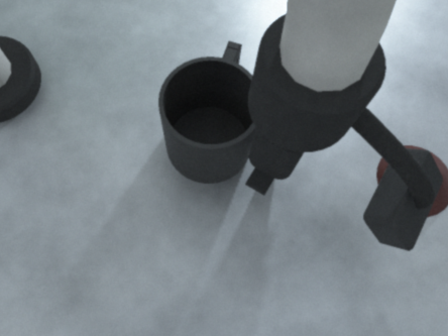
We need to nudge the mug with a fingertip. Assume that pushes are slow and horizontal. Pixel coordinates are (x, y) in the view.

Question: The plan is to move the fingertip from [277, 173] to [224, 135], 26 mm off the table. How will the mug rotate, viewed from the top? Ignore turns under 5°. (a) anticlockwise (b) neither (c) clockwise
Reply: b
